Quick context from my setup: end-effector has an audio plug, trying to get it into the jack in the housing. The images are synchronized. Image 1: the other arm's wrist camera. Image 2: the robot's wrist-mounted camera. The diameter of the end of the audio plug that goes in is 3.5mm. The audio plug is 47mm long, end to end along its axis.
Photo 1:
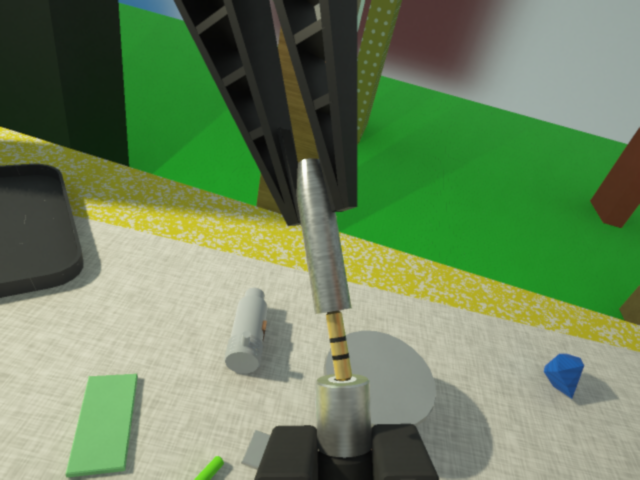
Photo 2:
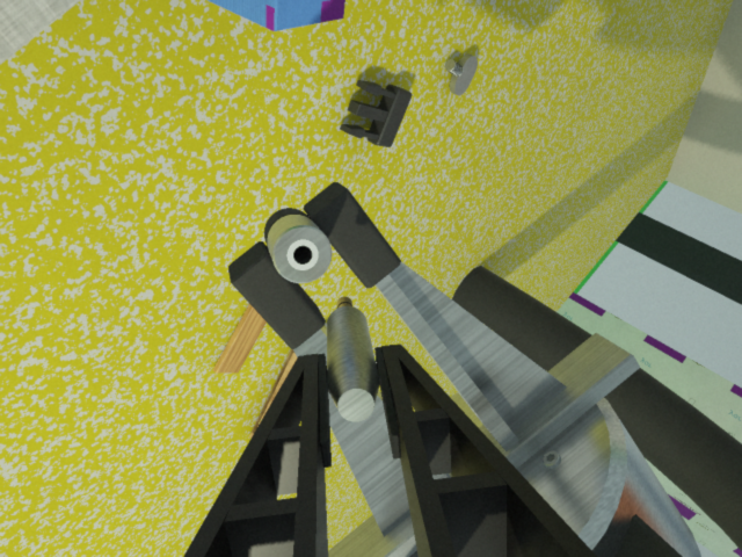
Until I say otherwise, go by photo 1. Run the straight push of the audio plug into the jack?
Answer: Not yet. Swing the audio plug's tail end 8 deg right and 5 deg towards the camera, pivoting on its tip. Shift the audio plug 13.3 mm away from the camera. Then slide it straight in.
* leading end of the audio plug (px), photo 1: (344, 380)
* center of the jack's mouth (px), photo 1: (342, 379)
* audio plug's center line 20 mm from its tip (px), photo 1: (328, 283)
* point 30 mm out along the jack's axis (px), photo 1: (338, 251)
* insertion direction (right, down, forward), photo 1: [0.03, 1.00, -0.08]
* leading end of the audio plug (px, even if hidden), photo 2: (344, 303)
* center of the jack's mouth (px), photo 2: (302, 255)
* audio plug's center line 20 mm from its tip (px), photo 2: (348, 336)
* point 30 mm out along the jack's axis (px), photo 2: (326, 294)
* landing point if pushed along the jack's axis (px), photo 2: (341, 299)
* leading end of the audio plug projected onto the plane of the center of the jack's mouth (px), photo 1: (345, 395)
